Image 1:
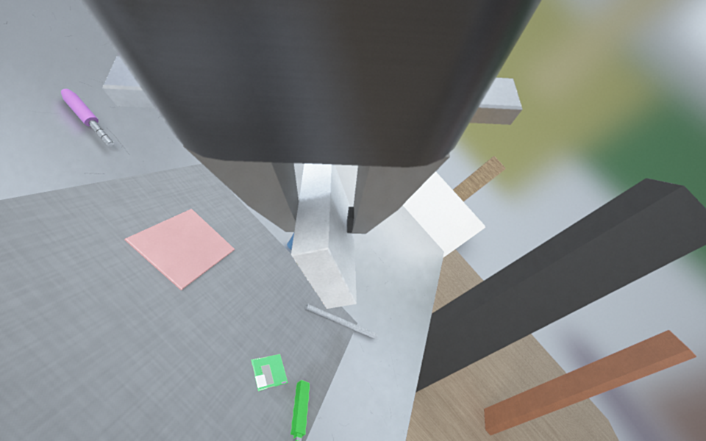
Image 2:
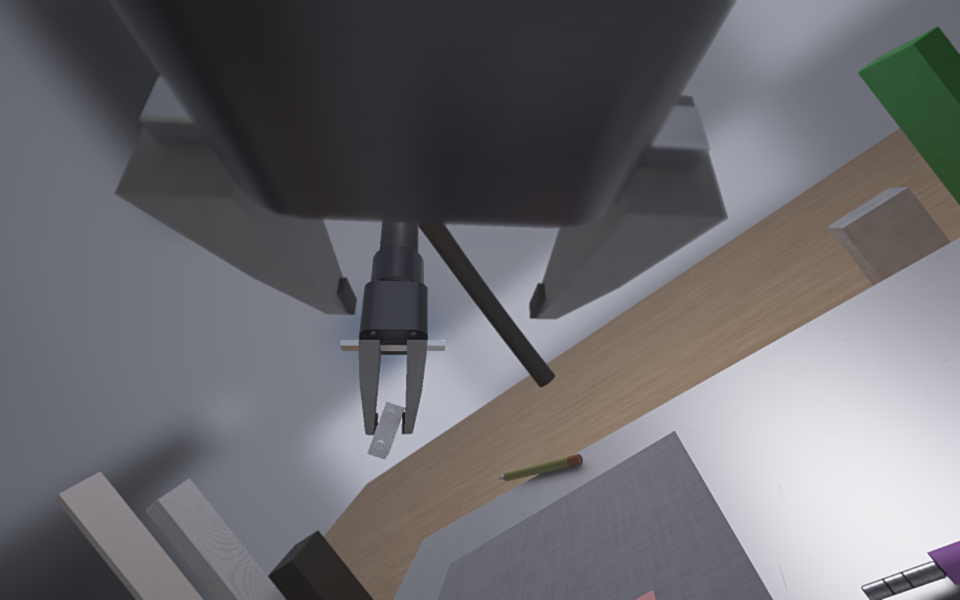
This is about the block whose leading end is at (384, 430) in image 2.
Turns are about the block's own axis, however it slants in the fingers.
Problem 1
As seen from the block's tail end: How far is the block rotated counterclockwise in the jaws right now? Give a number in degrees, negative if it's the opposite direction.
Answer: 18
